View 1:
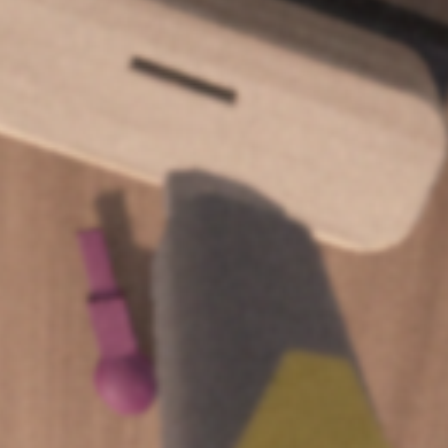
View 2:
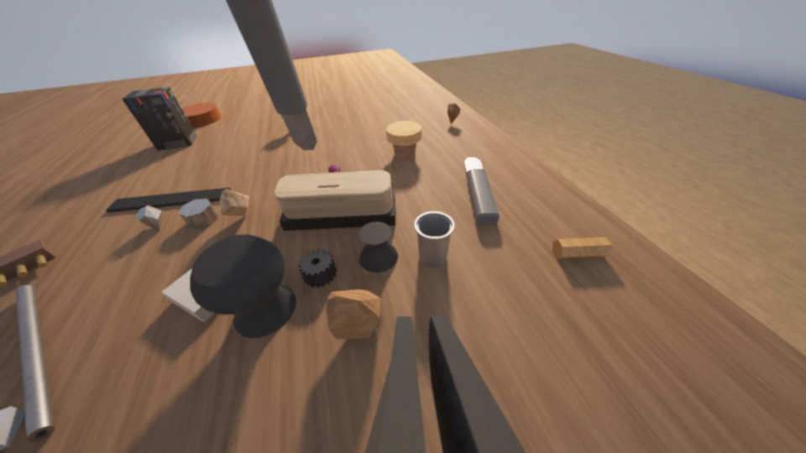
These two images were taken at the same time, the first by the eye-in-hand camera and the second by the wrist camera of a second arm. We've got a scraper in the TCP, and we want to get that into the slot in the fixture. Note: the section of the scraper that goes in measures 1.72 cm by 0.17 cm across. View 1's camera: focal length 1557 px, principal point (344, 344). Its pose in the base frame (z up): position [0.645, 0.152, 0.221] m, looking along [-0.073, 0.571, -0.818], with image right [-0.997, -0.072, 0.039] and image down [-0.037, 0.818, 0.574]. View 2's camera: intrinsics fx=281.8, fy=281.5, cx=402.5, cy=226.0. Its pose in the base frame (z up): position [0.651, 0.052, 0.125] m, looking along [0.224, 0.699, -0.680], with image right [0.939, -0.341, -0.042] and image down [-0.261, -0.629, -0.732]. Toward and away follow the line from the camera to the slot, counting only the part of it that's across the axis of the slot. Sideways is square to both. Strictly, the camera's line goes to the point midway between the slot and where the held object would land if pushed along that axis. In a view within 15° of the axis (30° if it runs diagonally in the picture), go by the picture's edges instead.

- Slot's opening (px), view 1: (184, 80)
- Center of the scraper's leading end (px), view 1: (221, 177)
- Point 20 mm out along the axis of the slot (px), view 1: (184, 123)
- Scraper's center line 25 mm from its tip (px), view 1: (232, 234)
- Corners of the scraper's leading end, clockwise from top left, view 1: (197, 167), (246, 182), (244, 188), (195, 172)
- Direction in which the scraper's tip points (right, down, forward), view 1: [-0.13, -0.39, 0.91]
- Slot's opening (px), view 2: (328, 186)
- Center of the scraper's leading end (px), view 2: (309, 149)
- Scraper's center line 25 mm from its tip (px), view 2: (297, 120)
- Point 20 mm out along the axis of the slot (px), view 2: (322, 167)
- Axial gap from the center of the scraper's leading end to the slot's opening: 37 mm
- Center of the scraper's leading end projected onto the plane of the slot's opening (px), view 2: (321, 186)
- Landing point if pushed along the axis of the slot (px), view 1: (217, 91)

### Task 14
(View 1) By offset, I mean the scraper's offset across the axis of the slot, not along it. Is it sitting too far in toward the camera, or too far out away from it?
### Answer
Too far out away from it

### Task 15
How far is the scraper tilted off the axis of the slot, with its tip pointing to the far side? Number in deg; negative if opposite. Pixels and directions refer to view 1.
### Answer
6

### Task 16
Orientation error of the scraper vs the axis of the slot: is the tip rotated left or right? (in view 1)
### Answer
Left

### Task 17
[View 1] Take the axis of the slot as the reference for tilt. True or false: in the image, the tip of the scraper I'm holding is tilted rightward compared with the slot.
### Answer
False

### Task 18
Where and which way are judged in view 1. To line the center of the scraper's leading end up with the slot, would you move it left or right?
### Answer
Left

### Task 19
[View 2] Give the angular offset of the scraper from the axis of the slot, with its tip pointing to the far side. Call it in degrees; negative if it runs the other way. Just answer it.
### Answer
6

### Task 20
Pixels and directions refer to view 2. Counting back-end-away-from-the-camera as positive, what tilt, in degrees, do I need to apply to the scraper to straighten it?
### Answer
6 degrees
